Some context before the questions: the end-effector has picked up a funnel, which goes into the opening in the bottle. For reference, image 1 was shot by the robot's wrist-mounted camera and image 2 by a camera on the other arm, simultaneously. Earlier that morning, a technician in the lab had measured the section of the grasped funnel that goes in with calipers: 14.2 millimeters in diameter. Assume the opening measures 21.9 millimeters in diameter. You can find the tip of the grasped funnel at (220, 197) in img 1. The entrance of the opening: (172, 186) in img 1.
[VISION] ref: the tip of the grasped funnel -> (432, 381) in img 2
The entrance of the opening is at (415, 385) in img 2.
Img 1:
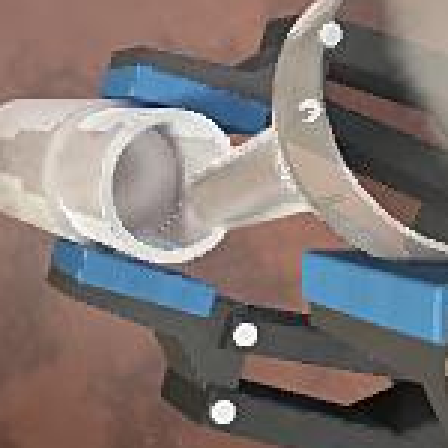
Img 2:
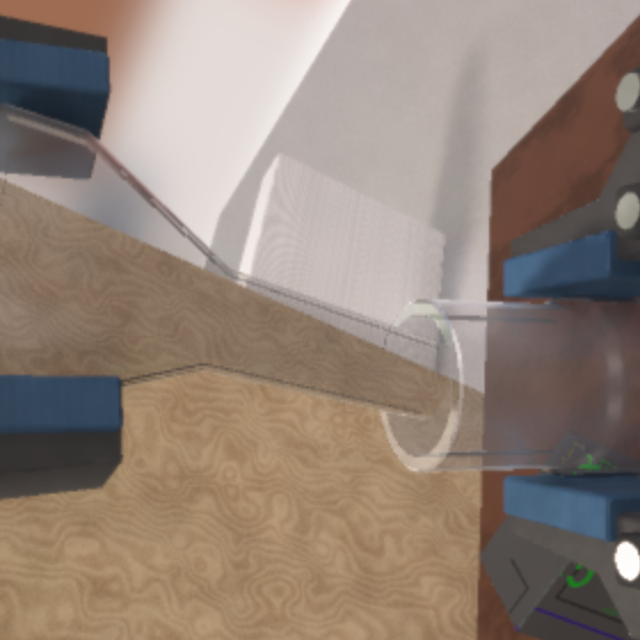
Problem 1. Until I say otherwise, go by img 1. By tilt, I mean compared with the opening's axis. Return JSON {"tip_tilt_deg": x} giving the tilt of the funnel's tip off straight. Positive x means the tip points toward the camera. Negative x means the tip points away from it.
{"tip_tilt_deg": -4}
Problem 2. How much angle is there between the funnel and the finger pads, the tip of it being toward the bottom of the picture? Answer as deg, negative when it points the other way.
+15
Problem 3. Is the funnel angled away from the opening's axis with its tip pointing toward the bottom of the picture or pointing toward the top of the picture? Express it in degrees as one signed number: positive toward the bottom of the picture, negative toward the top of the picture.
+15
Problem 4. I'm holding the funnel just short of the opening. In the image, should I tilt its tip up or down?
Up
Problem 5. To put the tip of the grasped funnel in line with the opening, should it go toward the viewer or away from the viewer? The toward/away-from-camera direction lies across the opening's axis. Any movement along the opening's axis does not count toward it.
Toward
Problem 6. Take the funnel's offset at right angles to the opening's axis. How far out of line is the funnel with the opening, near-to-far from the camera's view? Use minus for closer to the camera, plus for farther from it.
+8.3 mm
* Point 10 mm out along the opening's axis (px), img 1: (197, 191)
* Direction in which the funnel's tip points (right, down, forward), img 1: [-0.23, 0.23, 0.95]
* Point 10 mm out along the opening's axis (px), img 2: (355, 385)
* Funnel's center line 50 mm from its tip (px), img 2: (86, 282)
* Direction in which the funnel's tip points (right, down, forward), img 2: [0.94, 0.25, 0.23]
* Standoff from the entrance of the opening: 1.6 mm
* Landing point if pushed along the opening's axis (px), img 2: (443, 381)
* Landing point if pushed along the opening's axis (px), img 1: (216, 196)
